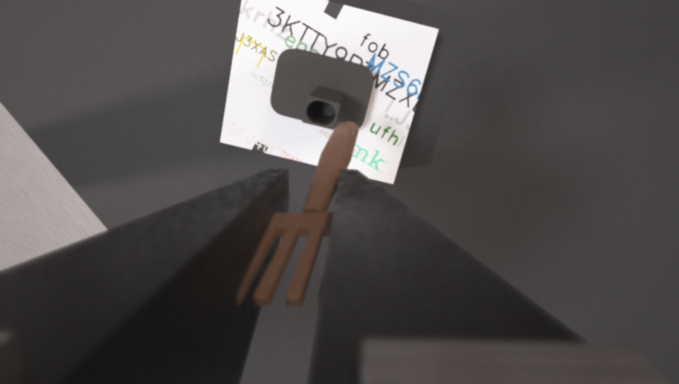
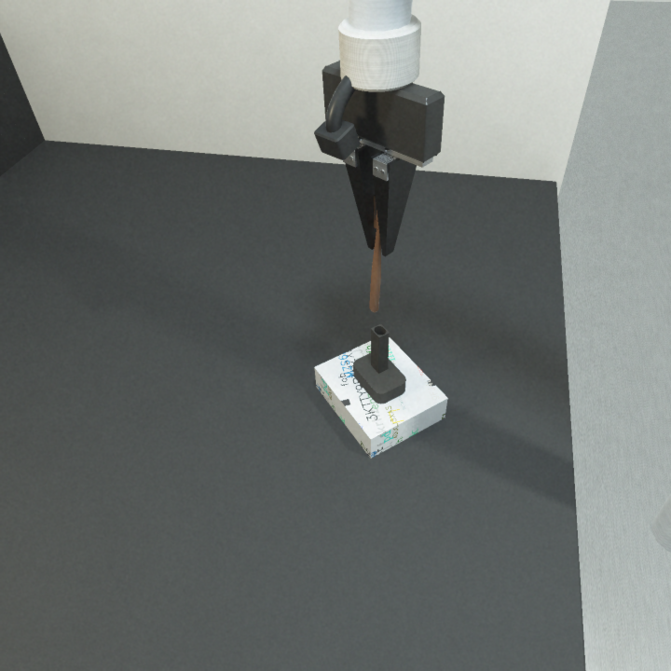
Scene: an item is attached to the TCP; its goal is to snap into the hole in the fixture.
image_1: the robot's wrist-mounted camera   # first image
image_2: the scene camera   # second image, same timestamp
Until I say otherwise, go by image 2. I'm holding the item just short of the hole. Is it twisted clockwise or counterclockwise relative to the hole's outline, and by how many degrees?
Counterclockwise, 16 degrees.

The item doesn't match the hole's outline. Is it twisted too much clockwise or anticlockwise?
anticlockwise

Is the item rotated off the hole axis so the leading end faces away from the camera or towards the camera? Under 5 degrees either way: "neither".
neither

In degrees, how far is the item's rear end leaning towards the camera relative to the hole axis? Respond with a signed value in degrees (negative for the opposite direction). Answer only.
1

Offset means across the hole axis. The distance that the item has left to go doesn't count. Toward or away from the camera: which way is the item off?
Away from the camera

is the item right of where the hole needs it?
no

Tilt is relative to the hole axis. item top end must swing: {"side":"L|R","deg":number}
{"side":"L","deg":2}

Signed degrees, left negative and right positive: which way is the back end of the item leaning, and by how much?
+2°
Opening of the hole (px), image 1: (320, 113)
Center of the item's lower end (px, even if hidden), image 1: (347, 128)
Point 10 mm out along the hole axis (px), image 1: (319, 115)
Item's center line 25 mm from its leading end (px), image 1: (343, 138)
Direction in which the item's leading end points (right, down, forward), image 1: [0.09, -0.32, 0.94]
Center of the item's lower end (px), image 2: (373, 310)
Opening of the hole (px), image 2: (380, 330)
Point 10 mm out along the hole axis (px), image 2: (380, 324)
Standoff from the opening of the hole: 19.6 mm
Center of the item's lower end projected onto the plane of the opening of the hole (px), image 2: (373, 322)
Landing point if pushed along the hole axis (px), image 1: (348, 122)
